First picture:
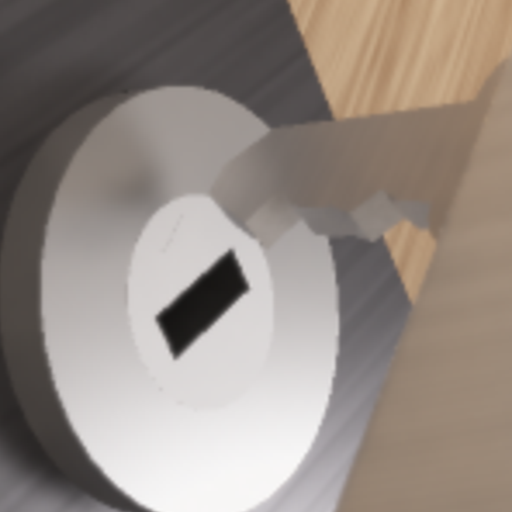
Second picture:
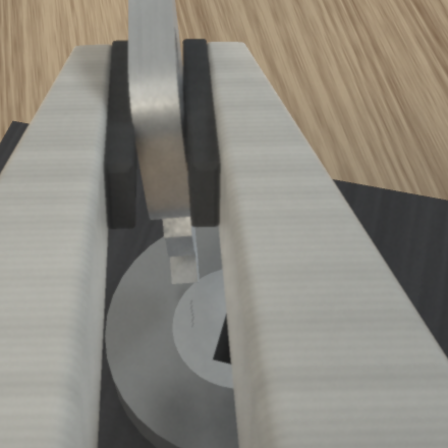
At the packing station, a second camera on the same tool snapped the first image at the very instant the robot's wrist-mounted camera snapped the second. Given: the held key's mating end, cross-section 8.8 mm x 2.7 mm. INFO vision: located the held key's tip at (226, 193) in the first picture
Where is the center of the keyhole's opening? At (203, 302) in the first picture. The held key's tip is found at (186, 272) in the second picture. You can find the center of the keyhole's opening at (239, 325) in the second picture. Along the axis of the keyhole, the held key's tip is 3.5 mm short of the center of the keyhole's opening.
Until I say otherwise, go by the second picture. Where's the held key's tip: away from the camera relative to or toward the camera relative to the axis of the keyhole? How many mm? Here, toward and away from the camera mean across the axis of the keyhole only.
5.1 mm away
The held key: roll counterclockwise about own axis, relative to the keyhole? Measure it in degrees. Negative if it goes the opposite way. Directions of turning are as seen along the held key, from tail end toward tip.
19
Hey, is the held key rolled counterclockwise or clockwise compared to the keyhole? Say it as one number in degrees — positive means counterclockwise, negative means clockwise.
19
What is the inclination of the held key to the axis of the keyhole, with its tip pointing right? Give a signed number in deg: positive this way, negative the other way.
0
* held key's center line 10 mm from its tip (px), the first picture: (344, 180)
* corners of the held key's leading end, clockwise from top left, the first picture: (223, 165), (245, 192), (230, 221), (207, 194)
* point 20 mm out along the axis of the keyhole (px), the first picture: (446, 288)
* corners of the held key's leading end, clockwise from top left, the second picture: (173, 263), (198, 262), (199, 282), (174, 284)
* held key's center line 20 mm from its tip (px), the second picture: (170, 158)
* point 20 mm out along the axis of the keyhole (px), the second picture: (231, 216)
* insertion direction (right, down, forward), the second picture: [0.10, 0.71, 0.70]
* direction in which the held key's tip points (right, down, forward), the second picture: [0.10, 0.71, 0.70]
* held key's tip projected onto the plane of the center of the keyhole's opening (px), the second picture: (188, 289)
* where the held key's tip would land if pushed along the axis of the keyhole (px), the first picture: (189, 197)
